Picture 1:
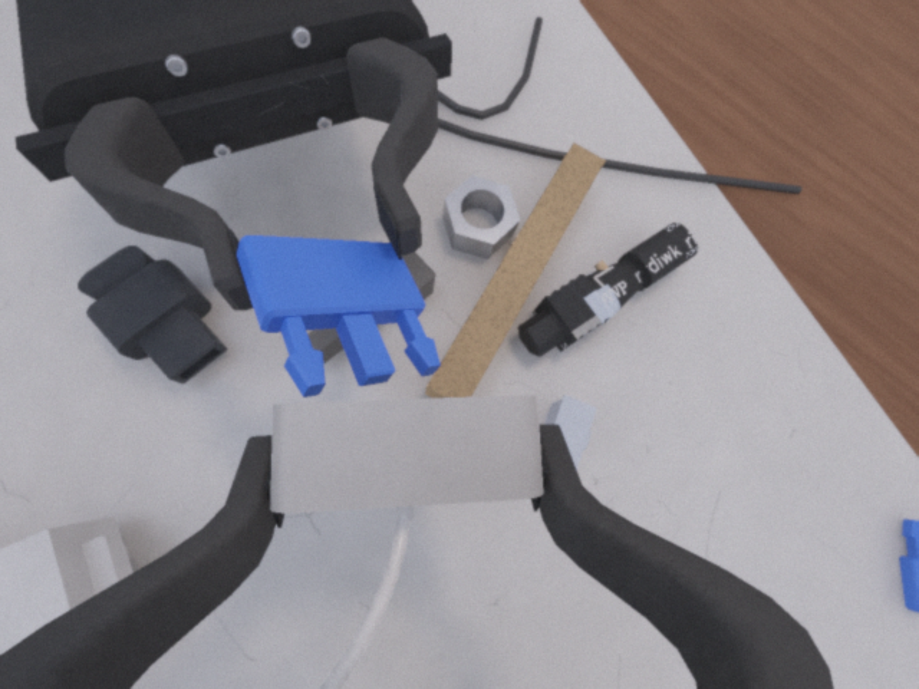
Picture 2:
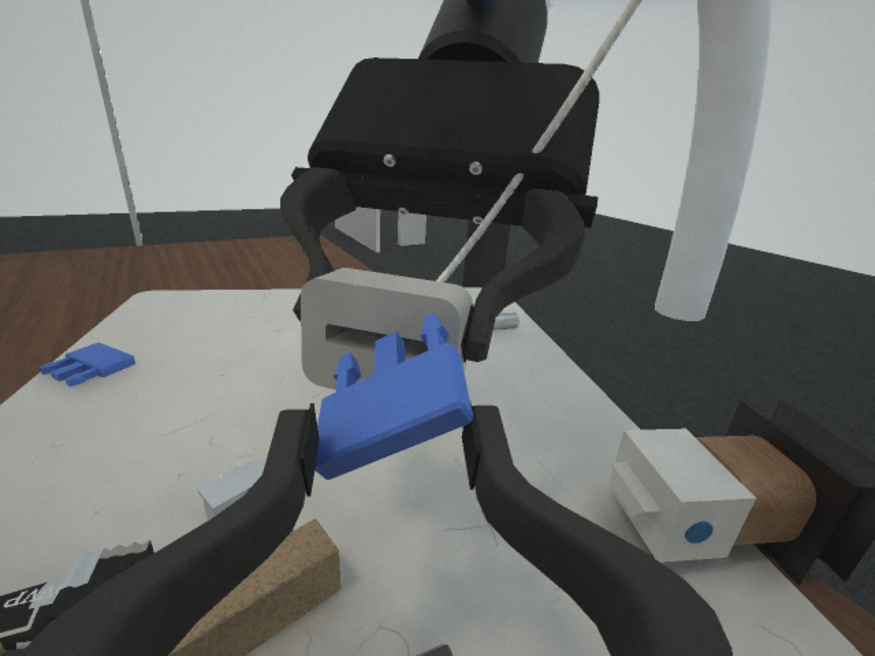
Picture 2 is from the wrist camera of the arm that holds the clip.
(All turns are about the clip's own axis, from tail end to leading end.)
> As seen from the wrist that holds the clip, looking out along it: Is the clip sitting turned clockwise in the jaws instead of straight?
No
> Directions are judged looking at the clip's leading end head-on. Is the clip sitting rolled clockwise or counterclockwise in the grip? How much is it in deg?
Clockwise, 30°
